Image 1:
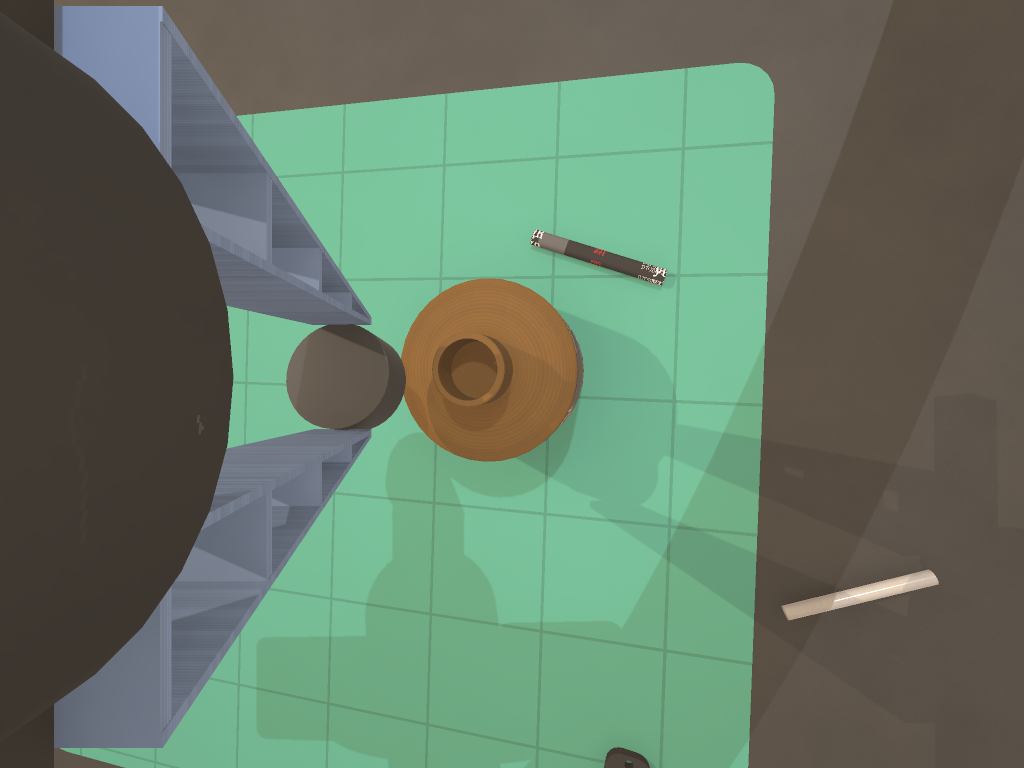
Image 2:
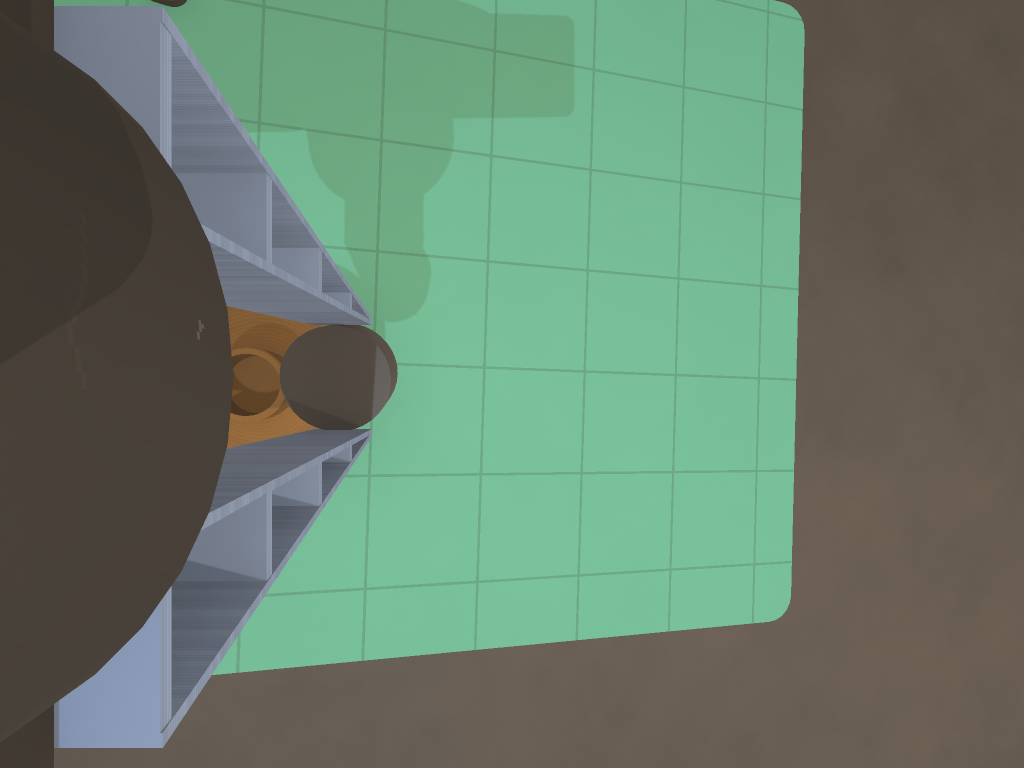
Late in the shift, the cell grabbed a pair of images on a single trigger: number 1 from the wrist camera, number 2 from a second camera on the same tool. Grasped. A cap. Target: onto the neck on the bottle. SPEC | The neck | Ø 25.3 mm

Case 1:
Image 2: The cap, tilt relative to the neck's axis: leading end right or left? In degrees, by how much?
Right, 6°
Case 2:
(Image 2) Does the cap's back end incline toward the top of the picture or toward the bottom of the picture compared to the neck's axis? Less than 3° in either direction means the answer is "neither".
Down
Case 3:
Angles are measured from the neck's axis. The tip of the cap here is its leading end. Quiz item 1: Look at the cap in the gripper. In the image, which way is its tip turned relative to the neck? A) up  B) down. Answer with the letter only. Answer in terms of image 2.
A
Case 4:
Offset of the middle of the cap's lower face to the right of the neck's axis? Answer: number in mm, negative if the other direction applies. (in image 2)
33.5
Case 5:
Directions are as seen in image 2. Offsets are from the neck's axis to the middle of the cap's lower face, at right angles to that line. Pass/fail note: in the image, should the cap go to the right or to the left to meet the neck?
To the left
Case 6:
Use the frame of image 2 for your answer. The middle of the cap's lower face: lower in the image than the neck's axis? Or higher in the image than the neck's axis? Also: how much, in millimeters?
Higher, 4.4 mm
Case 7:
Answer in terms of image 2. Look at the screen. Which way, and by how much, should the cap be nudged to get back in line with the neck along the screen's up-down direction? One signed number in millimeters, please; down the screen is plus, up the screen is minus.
+4.4 mm
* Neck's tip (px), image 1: (467, 369)
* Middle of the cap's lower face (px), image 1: (359, 382)
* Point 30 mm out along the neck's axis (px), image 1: (432, 368)
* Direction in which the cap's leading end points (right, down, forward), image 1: [0.11, 0.17, 0.98]
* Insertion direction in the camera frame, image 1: [0.21, -0.01, 0.98]
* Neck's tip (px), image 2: (246, 384)
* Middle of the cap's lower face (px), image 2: (348, 371)
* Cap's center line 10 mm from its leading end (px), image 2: (340, 376)
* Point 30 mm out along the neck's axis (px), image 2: (206, 386)
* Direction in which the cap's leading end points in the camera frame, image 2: [-0.11, -0.17, 0.98]
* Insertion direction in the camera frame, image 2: [-0.21, 0.01, 0.98]
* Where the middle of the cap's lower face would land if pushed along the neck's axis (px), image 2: (352, 372)
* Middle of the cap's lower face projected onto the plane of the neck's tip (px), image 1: (375, 382)
